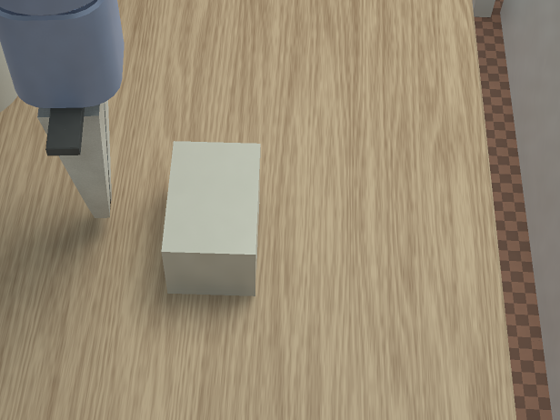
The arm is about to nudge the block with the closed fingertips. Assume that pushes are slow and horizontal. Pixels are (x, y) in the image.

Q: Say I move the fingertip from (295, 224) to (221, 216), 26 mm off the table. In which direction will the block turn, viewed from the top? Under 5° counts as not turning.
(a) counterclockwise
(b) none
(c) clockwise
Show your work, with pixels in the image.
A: In the image, it goes mostly left.
The center of mass is at (214, 218).
The push's line passes through the center of mass.
Pushing left, through the center of mass, slides it with almost no turn.
Answer: b
